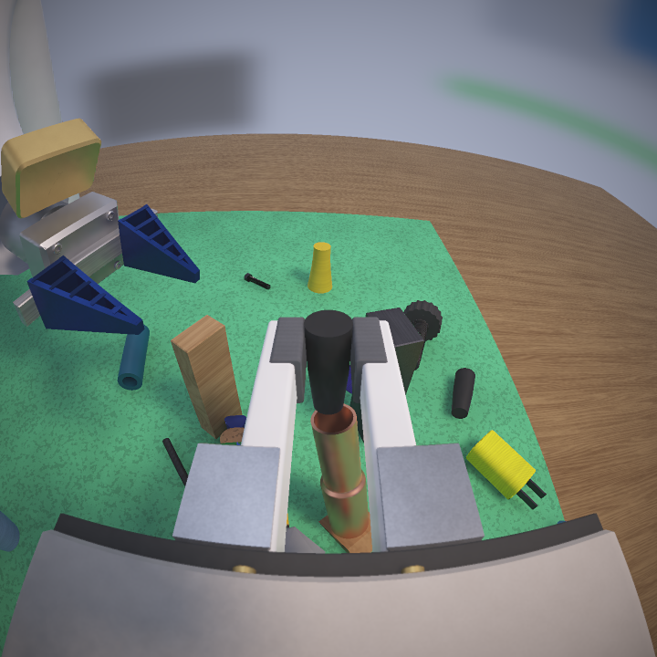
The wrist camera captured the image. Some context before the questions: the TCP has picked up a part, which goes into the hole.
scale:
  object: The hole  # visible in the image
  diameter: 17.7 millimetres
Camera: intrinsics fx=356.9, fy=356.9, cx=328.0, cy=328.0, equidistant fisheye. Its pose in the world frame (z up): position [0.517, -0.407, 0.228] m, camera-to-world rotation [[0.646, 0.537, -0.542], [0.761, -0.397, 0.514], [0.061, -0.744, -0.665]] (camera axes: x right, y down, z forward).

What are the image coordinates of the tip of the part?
(328, 403)

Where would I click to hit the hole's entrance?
(333, 418)

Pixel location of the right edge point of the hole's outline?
(353, 415)

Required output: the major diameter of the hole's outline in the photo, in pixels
40

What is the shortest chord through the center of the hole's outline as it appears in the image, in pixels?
27

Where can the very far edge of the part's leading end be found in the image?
(327, 392)

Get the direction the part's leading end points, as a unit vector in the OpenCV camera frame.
[0.00, 0.82, 0.57]

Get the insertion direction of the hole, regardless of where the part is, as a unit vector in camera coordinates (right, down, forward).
[0.11, 0.86, 0.50]

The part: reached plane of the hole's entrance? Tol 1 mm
No

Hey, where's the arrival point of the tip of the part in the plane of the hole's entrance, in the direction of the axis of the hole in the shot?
(329, 410)

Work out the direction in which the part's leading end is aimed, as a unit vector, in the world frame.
[0.13, -0.03, -0.99]

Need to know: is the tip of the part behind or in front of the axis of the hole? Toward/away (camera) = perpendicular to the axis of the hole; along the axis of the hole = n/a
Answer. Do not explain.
Behind

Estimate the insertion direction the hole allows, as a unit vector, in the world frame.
[0.27, 0.00, -0.96]

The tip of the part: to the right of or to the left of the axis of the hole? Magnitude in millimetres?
1.2 mm left

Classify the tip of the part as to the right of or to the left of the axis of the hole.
Left

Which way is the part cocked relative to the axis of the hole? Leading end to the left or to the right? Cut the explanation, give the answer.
Left

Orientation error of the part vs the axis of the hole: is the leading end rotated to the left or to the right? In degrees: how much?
6.0 degrees left

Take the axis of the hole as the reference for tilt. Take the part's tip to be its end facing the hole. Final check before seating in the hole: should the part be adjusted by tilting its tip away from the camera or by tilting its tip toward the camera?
It should be adjusted by tilting its tip 5.4° toward the camera.

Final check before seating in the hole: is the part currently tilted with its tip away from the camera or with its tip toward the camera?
It is tilted with its tip 5.4° away from the camera.

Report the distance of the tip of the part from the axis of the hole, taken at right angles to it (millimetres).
5.2
